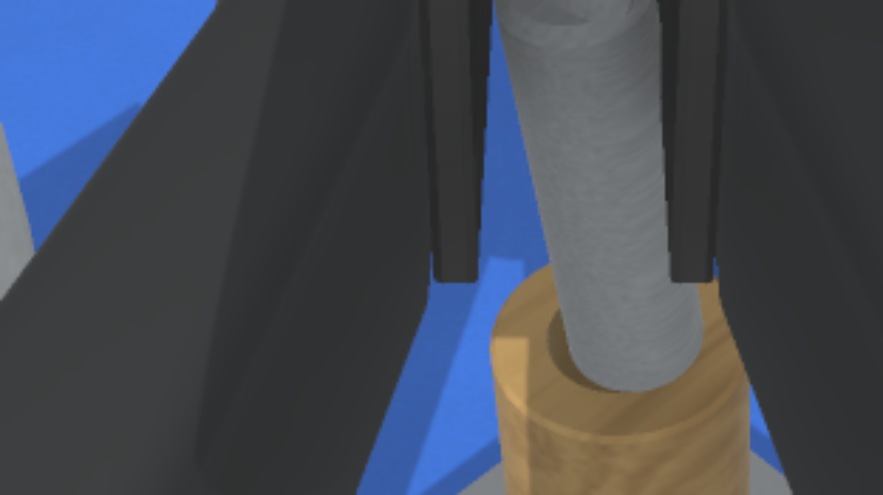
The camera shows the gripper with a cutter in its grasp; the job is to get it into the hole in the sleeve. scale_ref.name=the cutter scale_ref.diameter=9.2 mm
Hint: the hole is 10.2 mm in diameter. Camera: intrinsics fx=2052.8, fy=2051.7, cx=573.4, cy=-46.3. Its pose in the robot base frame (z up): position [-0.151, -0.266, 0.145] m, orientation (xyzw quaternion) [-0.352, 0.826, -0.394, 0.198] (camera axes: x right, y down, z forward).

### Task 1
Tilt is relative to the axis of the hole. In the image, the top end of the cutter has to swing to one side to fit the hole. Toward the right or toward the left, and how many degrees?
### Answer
Toward the right, 4.7°
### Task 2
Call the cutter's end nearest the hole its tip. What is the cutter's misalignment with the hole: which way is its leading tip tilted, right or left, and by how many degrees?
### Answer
Right, 4.7 degrees
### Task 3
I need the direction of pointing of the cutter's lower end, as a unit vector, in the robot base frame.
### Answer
[0.01, -0.12, -0.99]
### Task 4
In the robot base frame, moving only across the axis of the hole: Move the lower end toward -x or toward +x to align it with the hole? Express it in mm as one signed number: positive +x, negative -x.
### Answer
2.6
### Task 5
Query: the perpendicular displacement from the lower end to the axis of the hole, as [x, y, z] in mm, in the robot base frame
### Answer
[2.6, -0.7, 0.0]
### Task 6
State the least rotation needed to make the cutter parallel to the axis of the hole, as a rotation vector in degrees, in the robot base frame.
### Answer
[7, 1, 0]
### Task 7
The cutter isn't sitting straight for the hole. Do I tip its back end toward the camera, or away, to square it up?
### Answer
Away
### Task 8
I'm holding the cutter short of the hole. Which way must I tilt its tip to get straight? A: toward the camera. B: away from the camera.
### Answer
A
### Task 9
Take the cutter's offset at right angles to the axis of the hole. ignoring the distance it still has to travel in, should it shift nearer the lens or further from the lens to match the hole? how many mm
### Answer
further from the lens, 2.4 mm
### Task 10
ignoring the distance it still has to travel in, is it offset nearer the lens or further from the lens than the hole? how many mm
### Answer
nearer the lens, 2.4 mm
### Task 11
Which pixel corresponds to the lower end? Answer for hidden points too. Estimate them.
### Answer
(637,343)
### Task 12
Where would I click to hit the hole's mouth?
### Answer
(619,336)
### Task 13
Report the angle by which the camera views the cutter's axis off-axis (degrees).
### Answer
36.8
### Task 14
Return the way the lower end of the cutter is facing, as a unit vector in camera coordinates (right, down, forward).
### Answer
[0.13, 0.73, 0.67]
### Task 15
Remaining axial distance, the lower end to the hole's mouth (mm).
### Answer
2.0 mm
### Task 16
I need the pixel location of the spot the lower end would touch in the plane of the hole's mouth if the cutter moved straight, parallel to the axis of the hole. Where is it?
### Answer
(638,362)
